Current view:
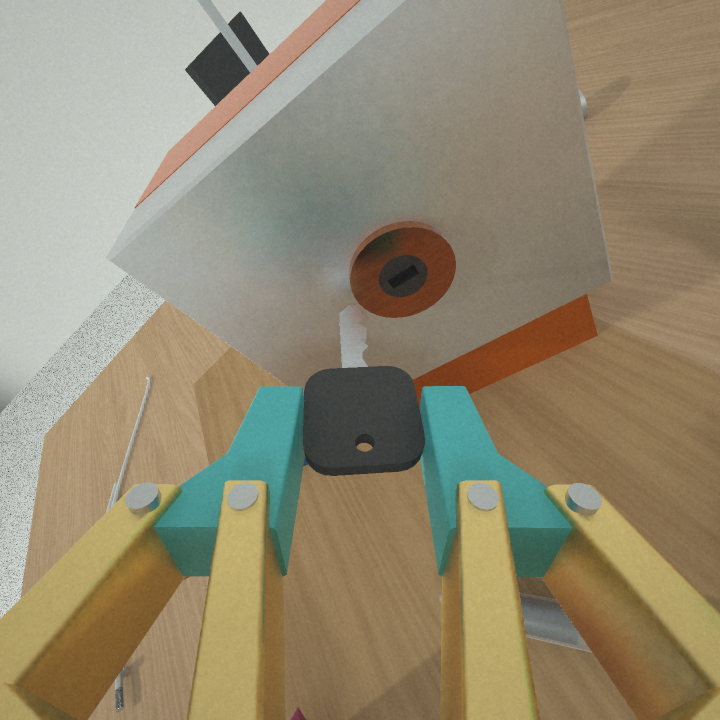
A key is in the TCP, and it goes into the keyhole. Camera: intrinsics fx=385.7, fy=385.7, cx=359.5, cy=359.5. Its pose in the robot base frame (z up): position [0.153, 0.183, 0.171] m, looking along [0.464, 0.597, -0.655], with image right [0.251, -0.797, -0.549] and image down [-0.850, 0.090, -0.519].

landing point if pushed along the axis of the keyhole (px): (351, 305)
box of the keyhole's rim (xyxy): [387, 264, 419, 288]

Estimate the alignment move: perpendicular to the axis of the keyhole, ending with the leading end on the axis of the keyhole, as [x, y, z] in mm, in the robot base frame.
[7.1, -14.8, -0.9]

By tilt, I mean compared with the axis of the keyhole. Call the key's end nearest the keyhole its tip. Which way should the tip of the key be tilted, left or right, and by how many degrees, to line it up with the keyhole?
Left, 3 degrees

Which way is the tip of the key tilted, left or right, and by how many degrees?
Right, 3 degrees

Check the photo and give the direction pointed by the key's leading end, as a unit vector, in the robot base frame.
[0.92, 0.38, 0.00]

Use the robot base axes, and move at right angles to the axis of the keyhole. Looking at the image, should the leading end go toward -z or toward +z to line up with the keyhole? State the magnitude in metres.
-z, 0.0009 m
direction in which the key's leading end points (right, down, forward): [-0.07, -0.75, 0.66]
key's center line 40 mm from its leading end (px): (363, 434)
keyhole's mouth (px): (403, 277)
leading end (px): (352, 309)

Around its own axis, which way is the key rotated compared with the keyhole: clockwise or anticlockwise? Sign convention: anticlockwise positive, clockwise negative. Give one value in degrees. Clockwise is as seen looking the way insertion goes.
-34

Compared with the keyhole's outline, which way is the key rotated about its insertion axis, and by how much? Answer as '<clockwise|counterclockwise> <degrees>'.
clockwise 34
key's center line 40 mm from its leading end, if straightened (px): (372, 430)

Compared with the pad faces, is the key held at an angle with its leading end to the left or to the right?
left

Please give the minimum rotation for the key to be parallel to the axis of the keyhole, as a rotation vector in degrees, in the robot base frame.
[0, 0, 3]

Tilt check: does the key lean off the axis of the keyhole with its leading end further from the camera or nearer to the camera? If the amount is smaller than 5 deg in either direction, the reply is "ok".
ok

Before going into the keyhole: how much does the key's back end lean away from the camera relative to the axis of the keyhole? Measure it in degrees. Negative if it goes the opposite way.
1

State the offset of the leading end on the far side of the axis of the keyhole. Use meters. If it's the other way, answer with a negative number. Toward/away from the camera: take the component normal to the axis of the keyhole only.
0.0049

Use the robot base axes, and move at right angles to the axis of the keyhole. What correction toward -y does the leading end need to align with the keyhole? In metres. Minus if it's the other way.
0.0148

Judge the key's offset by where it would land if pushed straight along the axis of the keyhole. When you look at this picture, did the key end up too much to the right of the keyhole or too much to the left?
left
